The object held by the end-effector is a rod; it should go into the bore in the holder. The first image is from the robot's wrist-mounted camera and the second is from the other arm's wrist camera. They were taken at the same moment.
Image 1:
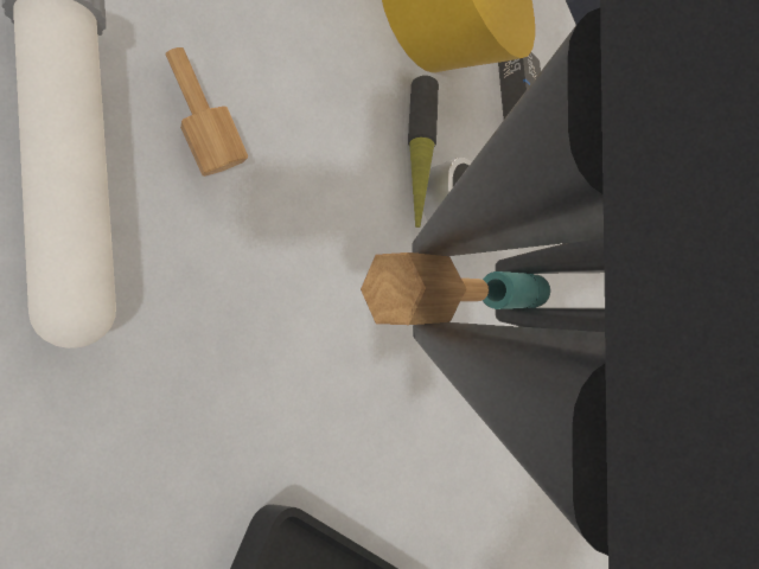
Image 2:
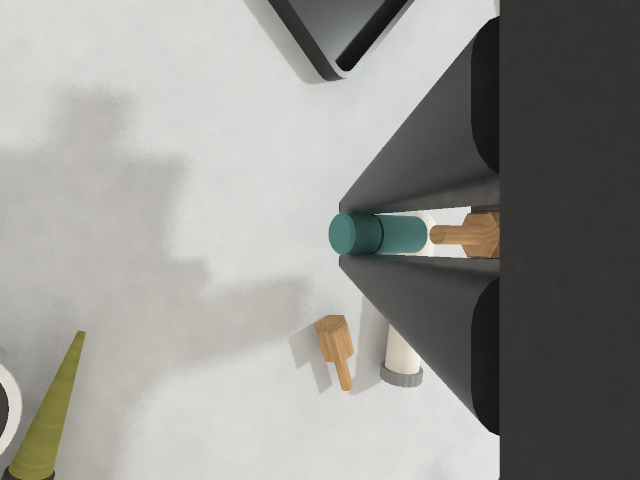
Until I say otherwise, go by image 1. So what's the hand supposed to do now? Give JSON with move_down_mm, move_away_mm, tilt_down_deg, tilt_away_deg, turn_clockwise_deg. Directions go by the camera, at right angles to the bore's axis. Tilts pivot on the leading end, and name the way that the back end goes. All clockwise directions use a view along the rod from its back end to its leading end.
{"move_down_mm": 0.0, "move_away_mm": 0.0, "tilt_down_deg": 0, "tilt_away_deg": 0, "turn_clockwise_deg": 0}

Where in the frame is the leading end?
[478, 290]

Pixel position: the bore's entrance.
[495, 290]

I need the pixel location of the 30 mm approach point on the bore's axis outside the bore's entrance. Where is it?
[432, 289]

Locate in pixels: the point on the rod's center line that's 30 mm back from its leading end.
[406, 289]

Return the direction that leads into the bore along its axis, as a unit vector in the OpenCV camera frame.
[0.62, 0.01, 0.78]

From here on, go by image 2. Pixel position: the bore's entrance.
[414, 234]

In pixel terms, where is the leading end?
[437, 234]

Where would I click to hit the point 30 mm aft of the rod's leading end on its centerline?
[497, 235]

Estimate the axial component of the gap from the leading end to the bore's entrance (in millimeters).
10 mm

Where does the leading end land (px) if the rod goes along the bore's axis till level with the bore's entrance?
[414, 234]

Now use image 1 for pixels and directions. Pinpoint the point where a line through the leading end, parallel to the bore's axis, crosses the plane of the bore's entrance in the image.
[495, 290]

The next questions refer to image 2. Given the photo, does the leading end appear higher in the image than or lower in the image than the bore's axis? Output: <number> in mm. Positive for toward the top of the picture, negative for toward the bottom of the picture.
0
